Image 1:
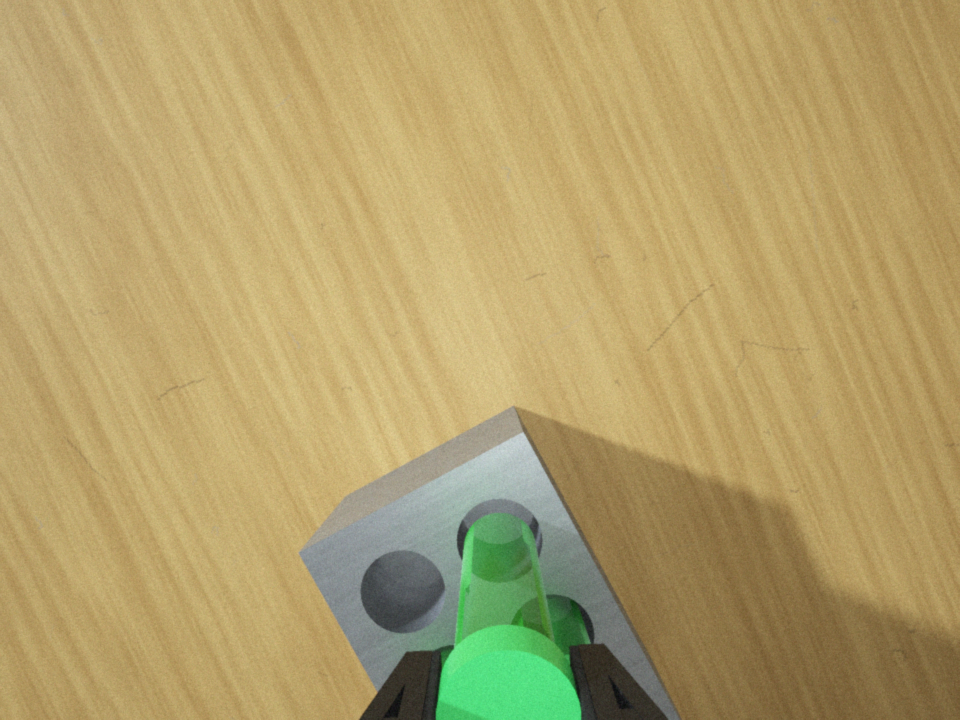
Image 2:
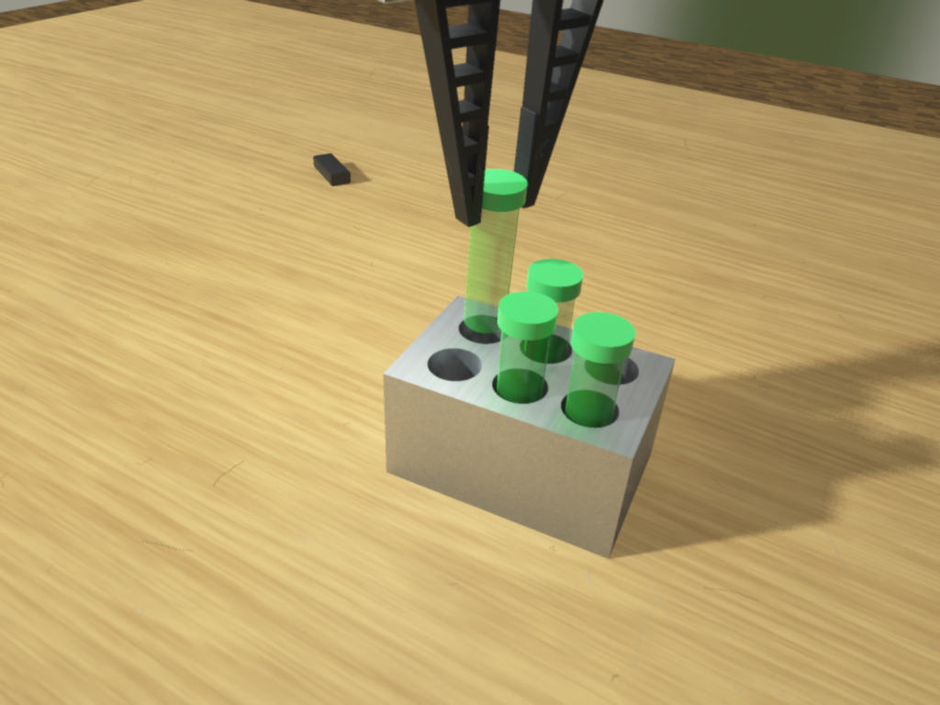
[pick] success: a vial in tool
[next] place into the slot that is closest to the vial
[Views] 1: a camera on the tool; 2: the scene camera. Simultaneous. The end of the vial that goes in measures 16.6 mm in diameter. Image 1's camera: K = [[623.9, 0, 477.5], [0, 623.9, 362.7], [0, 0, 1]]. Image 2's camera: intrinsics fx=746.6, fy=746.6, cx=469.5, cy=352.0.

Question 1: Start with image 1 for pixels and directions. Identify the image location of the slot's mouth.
[499, 540]

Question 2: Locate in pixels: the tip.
[499, 545]

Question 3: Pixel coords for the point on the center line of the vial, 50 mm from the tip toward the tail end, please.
[506, 673]

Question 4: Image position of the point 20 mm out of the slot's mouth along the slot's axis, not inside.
[501, 574]

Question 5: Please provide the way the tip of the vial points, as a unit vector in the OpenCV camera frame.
[0.02, -0.10, 0.99]

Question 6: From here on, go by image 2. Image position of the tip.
[484, 322]

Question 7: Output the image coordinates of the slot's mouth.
[484, 329]

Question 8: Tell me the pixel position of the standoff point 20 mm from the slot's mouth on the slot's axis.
[486, 286]

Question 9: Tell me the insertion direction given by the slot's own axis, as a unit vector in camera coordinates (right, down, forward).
[-0.04, 0.80, 0.59]

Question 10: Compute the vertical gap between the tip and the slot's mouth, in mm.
3.3 mm

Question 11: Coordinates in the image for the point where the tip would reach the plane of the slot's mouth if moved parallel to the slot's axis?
[484, 329]

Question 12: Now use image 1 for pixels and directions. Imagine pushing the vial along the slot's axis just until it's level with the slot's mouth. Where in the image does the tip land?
[499, 540]

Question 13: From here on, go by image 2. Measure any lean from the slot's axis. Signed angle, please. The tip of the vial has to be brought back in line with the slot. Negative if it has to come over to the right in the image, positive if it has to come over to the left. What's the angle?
-1.5°

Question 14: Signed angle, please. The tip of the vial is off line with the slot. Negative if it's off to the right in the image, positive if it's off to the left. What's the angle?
1.5°

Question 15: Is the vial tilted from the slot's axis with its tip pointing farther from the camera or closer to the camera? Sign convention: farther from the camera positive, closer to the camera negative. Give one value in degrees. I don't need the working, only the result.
2.1
